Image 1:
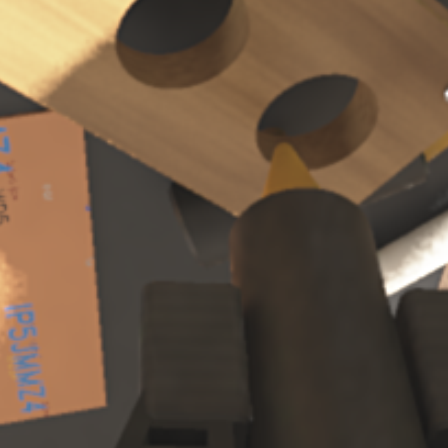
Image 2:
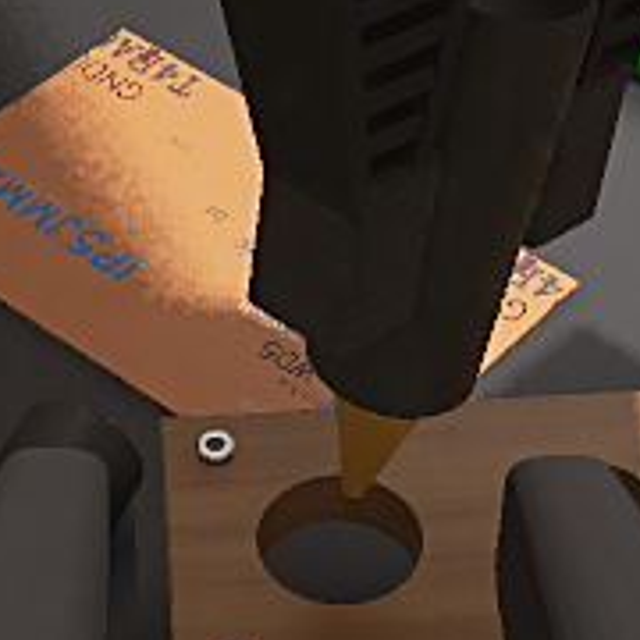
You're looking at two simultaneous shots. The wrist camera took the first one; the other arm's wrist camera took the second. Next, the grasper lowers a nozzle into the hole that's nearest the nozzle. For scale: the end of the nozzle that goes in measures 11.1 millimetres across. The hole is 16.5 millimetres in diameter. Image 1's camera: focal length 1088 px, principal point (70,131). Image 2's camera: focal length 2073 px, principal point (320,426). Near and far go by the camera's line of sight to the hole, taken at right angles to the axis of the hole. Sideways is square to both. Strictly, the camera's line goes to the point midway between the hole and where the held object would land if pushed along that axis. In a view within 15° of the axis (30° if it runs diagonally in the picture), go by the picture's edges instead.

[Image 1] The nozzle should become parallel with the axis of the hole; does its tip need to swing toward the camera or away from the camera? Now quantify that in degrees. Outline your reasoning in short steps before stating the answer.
If it were straight, the nozzle would be seen about 46° from end-on
It's seen about 39° from end-on
Its back end leans 46 - 39 = 7° toward the camera, so its tip points away from the camera
Answer: Toward, 7°
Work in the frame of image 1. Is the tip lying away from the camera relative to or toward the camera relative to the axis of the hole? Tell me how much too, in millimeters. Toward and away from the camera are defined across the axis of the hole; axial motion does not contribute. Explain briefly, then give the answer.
Image 1: tip at (283,149), hole at (317,124)
Image 2: tip at (352,490), hole at (339,538)
Let g be the gap along the axis, d the offset away from image 1's camera, and s the offset to the right in image 1
s ≈ -5.3 mm
In image 1 it looks 1.0 mm out along the axis: 0.71 g + 0.7 d + 0.02 s = 1.0
In image 2 it looks 1.1 mm across the axis (right is positive): -0.96 d - 0.27 s = 1.1
Solving: g = 1.2 mm, d = 0.3 mm
Answer: Away, 0.3 mm
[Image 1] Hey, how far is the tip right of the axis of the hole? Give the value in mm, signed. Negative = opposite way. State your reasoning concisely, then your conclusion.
Tip at (283,149), hole at (317,124)
Gap along the axis ≈ 1.3 mm
Pushed straight in, it lands at (280,143)
Its miss has a component of 41.2 px left
Scale that way ≈ 7.79 px/mm
Offset = 41.2 / 7.79 = 5.3 mm
Answer: -5.3
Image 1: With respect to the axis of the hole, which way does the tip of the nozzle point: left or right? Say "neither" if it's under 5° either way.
Right
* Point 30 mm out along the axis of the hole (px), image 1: (405,299)
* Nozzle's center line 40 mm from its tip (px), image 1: (325,393)
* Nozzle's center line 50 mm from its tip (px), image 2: (476,67)
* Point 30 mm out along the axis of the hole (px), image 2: (348,322)
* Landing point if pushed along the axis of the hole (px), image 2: (352,498)
